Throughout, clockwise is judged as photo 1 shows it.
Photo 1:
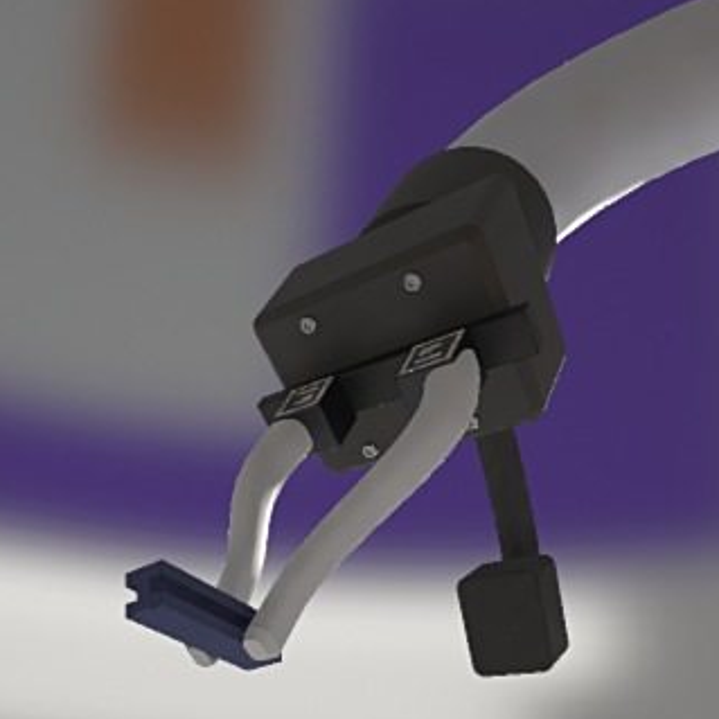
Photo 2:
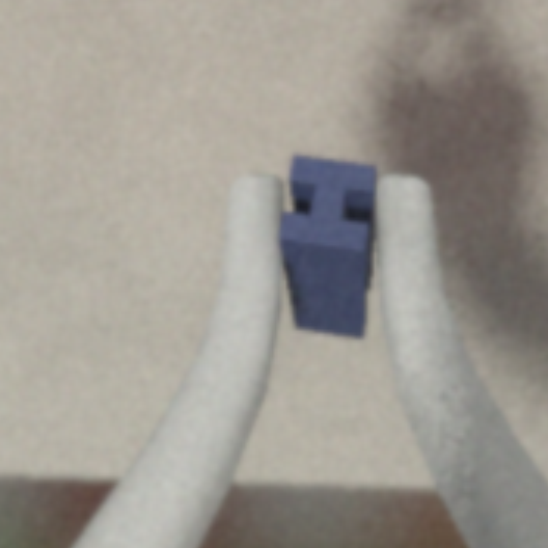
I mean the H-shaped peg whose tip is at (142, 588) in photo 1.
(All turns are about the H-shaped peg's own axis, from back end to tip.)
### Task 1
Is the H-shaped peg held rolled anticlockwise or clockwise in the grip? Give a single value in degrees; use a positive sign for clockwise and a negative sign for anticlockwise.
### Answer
-9

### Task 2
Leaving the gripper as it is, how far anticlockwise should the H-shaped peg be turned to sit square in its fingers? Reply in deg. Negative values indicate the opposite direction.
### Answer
-9

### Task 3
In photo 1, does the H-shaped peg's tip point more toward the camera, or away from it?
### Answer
toward
